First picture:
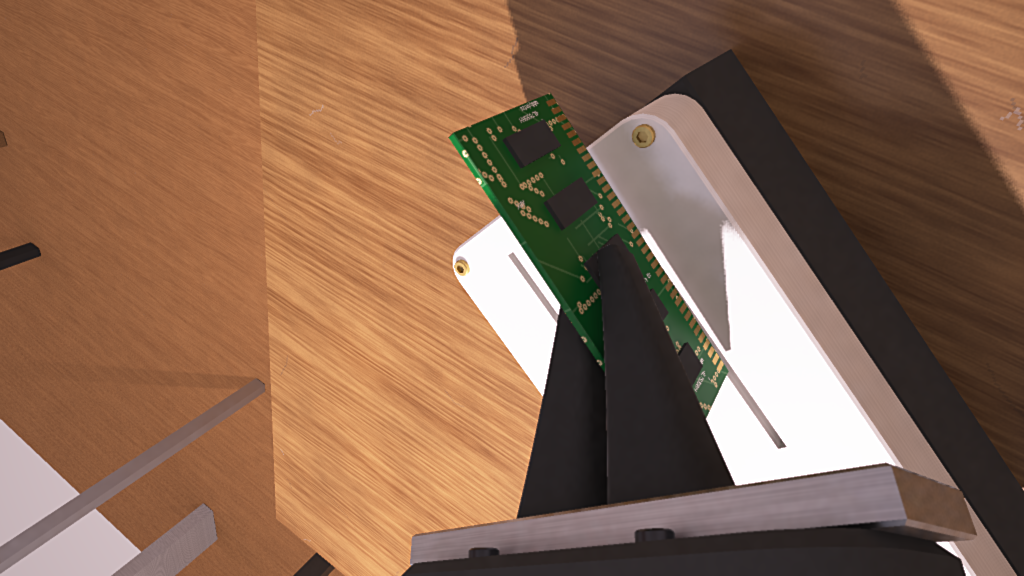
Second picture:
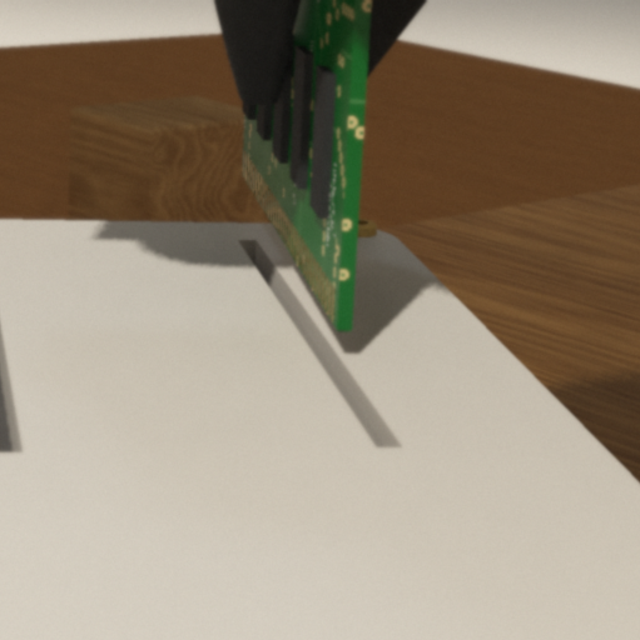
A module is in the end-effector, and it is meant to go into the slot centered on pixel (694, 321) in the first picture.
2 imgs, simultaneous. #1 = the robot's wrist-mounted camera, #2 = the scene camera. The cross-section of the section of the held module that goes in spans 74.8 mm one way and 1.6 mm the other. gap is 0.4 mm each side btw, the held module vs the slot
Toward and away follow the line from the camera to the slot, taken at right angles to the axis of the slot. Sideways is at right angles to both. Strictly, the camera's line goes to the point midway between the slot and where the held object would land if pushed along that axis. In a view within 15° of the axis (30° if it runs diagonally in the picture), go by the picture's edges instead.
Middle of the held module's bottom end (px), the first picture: [639, 236]
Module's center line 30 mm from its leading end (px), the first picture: [581, 296]
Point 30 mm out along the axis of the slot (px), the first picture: [651, 394]
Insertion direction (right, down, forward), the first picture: [0.51, -0.44, 0.74]
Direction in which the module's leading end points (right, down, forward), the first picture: [0.52, -0.44, 0.73]
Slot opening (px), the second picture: [306, 326]
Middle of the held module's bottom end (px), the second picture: [288, 242]
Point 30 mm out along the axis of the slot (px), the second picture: [324, 49]
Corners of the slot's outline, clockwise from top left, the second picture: [238, 241], [257, 241], [400, 444], [374, 444]
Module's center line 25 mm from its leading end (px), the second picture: [298, 33]
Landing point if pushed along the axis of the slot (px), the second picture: [287, 267]
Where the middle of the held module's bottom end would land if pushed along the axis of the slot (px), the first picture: [644, 231]
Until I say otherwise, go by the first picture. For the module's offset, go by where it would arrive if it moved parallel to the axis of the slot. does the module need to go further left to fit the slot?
no
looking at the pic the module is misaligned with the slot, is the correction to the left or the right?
to the right
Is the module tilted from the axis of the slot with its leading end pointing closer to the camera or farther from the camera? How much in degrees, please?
Closer, 1°
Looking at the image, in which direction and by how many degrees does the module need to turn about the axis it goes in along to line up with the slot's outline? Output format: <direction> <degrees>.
counterclockwise 2
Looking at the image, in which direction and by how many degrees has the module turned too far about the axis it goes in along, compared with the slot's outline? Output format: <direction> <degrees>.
clockwise 2
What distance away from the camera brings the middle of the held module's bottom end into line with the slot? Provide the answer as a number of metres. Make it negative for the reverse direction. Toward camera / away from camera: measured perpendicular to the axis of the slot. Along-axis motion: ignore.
0.012
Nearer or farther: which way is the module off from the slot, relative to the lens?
Nearer
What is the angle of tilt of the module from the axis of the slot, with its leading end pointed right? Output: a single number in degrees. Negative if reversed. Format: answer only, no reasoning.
1
